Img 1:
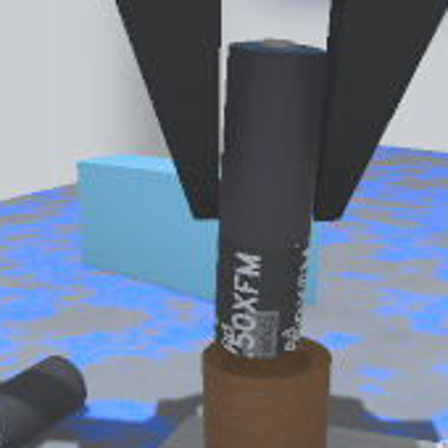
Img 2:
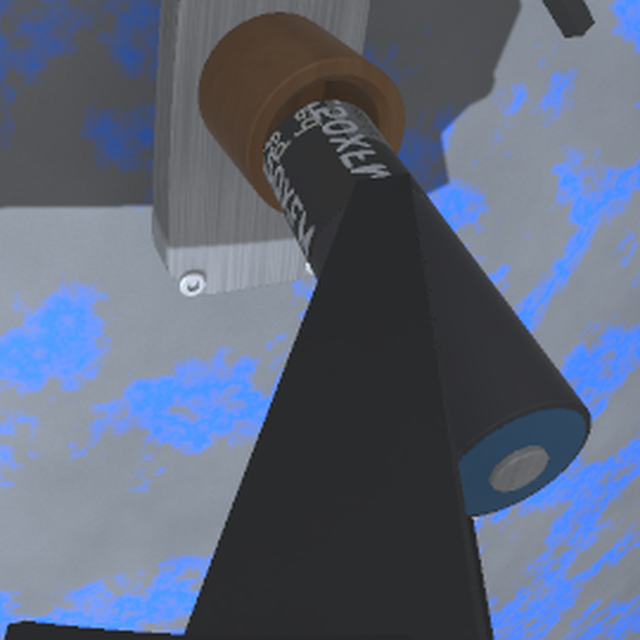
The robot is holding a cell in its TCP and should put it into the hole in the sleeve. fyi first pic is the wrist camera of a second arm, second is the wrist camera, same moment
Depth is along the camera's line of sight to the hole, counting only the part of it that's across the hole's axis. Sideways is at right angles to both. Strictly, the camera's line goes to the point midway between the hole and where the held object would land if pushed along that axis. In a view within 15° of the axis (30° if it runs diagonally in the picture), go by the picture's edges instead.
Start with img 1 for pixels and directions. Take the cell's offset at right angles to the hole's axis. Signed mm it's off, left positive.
3 mm
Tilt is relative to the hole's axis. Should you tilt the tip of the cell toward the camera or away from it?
toward
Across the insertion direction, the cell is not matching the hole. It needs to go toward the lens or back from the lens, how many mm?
Back from the lens, 4 mm.
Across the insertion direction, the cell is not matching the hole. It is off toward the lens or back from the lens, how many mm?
Toward the lens, 4 mm.
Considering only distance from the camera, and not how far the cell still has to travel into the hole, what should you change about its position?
Move it farther from the camera
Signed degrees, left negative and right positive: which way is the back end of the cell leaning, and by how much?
+3°
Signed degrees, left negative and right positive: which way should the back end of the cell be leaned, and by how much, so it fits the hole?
-3°
